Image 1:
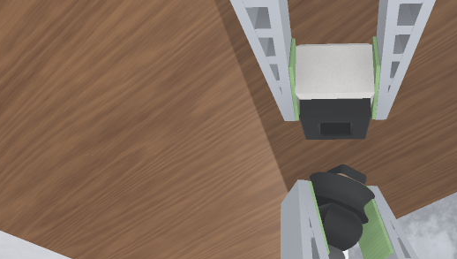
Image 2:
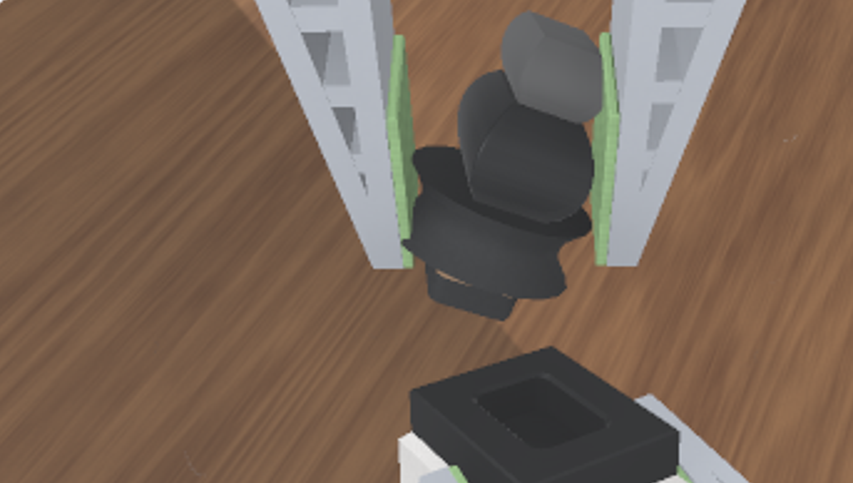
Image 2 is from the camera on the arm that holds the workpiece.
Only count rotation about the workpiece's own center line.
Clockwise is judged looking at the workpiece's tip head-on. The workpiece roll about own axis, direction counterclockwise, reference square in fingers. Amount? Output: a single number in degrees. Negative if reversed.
-7

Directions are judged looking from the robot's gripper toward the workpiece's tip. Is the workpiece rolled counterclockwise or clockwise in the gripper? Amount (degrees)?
7 deg counterclockwise

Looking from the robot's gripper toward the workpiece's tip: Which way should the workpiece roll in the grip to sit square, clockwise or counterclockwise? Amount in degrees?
7 deg clockwise

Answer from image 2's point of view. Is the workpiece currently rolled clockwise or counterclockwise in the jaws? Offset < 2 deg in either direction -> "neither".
counterclockwise
